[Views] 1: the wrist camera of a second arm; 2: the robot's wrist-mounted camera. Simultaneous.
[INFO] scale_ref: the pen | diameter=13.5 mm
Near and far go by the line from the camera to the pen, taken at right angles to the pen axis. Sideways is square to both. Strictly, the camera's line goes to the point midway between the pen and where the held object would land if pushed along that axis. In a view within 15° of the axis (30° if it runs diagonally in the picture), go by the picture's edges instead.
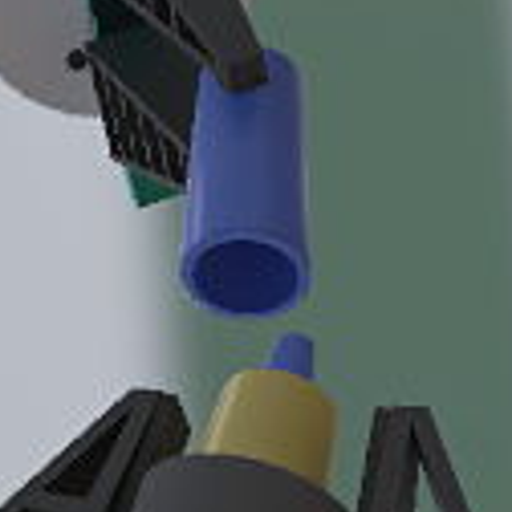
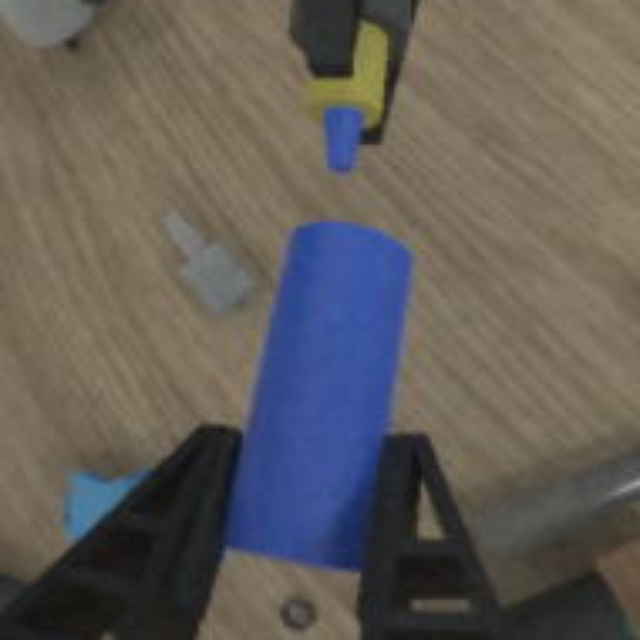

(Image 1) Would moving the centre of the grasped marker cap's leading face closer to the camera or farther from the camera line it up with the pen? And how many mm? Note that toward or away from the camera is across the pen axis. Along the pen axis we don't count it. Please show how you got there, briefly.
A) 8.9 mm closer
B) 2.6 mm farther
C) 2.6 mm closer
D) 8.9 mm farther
Image 1: leading end at (245, 278), pen at (297, 345)
Image 2: leading end at (351, 251), pen at (340, 168)
Let g be the gap along the axis, d the offset away from image 1's camera, and s the offset to the right in image 1
s ≈ -8.3 mm
In image 1 it looks 6.4 mm out along the axis: 0.75 g - 0.66 d - 0.03 s = 6.4
In image 2 it looks 2.0 mm across the axis (right is positive): 0.79 d + 0.61 s = 2.0
Solving: g = 16.1 mm, d = 8.9 mm
Answer: A
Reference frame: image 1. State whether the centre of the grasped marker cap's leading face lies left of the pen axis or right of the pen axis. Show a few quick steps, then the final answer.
Leading end at (245, 278), pen at (297, 345)
Gap along the axis ≈ 16.1 mm
Pushed straight on, it lands at (212, 368)
Its miss has a component of 74.2 px left
Scale that way ≈ 8.95 px/mm
Offset = 74.2 / 8.95 = 8.3 mm
Answer: left
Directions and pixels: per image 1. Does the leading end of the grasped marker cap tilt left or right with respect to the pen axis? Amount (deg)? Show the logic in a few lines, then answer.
Leading end at (245, 278)
30 mm back along its center line: (249, 134)
If it were straight, that would be at (295, 149)
The difference has a component of 48.4 px left
At about 6.52 px/mm, that's 48.4 / 6.52 = 7.4 mm
Its tail end leans asin(7.4 / 30) = 14° that way, so its leading end points right
Answer: right, 14 deg
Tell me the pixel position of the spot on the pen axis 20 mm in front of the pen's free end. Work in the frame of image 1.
(329, 233)
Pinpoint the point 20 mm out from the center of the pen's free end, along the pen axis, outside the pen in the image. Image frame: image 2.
(335, 295)
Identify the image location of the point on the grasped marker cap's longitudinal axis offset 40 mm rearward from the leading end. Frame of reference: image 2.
(299, 546)
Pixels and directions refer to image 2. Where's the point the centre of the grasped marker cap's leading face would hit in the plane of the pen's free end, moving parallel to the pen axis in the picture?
(355, 141)
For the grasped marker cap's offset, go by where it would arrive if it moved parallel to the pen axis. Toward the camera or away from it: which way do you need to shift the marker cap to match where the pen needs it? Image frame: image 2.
Away
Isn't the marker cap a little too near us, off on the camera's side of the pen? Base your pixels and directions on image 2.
Yes
